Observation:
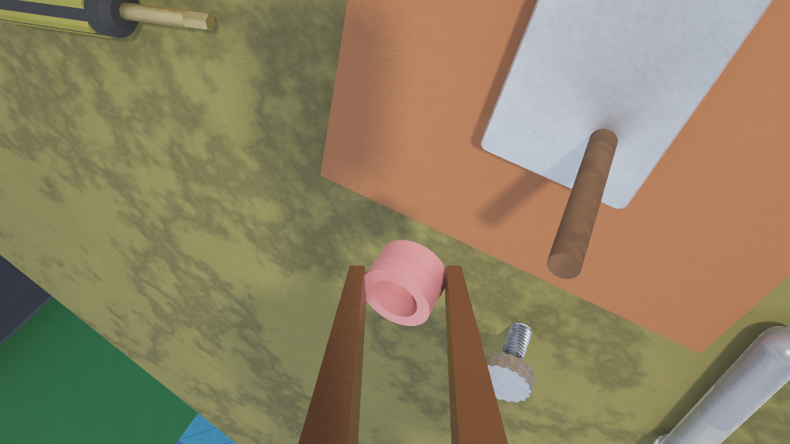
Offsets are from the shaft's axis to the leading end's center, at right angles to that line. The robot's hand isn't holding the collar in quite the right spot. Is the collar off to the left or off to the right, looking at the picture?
It's off to the left.

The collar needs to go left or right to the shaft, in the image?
Right

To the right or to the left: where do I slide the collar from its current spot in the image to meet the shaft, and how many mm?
To the right, 32 mm

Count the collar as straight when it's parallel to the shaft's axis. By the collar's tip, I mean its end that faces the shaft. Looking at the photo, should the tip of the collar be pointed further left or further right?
It should be pointed further left.

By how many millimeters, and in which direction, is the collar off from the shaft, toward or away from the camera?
9 mm away from the camera

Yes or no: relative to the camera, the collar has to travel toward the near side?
Yes

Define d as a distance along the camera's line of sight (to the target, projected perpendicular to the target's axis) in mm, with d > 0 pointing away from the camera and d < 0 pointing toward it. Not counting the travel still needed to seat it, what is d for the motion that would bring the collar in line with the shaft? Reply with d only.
-9
